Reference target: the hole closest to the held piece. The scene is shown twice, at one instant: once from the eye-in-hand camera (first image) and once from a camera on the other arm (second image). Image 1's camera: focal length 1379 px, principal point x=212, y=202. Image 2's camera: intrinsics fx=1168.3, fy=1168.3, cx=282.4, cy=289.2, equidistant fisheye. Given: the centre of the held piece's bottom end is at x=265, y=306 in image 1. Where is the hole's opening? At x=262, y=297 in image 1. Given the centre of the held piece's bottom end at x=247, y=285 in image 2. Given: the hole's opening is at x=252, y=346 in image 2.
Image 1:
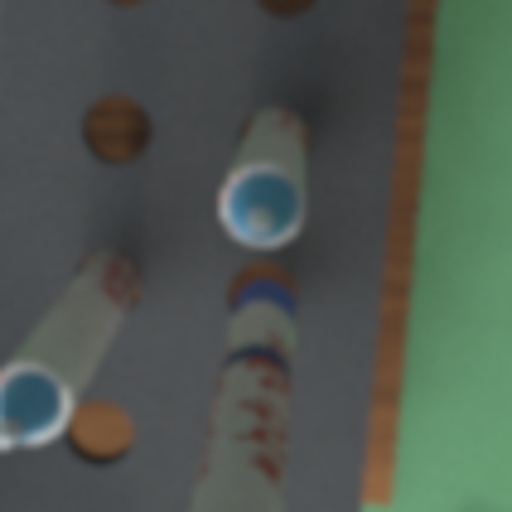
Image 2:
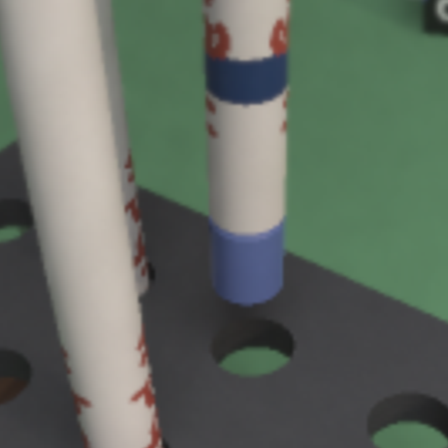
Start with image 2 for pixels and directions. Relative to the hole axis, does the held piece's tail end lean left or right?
Right
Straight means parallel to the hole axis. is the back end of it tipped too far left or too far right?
right
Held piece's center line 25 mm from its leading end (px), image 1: x=257, y=368
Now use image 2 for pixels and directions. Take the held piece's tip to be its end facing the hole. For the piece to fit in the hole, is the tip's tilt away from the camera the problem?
Yes
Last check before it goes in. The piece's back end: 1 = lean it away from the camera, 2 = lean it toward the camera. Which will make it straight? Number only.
1
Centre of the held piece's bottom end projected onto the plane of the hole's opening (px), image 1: x=267, y=292
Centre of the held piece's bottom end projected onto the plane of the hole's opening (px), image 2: x=251, y=340
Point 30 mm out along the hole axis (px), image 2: x=237, y=135
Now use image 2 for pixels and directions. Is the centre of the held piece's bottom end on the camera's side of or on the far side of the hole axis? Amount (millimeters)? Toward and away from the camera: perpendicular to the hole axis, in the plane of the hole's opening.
0.9 mm to the far side
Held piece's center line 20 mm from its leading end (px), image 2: x=246, y=146
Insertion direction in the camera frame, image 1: [0.06, -0.15, 0.99]
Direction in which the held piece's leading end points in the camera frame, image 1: [0.08, -0.22, 0.97]
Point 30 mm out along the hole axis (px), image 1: x=255, y=350
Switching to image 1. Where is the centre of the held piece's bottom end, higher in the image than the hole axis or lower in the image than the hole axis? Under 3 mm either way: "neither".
neither
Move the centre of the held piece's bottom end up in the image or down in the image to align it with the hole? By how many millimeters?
0.6 mm down
